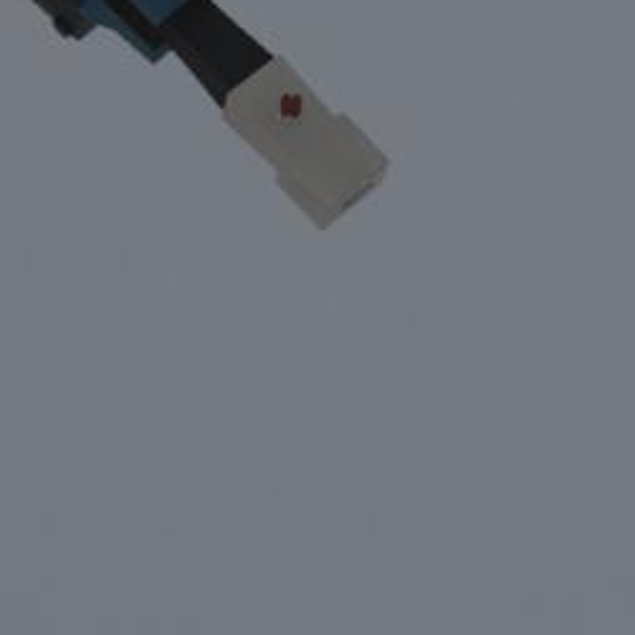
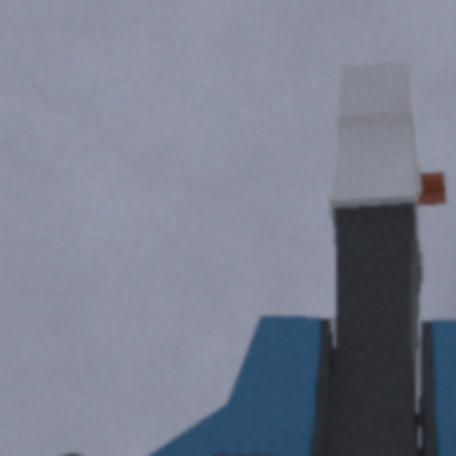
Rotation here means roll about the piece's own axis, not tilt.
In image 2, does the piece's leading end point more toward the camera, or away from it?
Away
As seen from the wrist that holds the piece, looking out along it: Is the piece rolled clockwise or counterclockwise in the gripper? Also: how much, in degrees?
5.4° counterclockwise
